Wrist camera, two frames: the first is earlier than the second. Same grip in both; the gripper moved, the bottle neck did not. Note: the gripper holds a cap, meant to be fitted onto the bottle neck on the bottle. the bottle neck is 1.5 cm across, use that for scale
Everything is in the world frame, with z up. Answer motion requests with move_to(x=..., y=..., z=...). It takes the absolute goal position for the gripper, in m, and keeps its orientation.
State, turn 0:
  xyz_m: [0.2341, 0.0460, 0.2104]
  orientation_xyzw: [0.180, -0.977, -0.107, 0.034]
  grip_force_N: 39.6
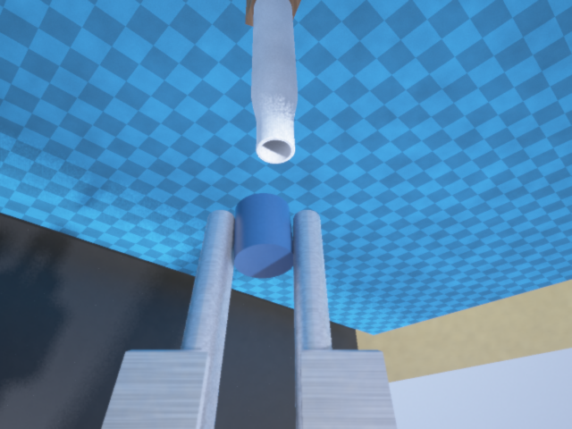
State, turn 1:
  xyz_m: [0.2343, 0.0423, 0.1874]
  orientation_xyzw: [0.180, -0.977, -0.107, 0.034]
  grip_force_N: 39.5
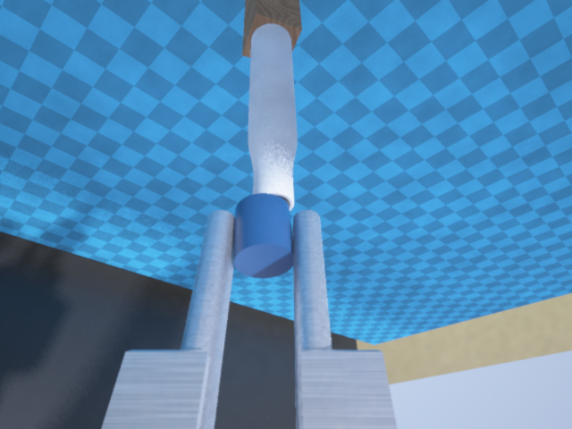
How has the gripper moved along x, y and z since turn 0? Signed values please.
[0.0002, -0.0037, -0.0230]
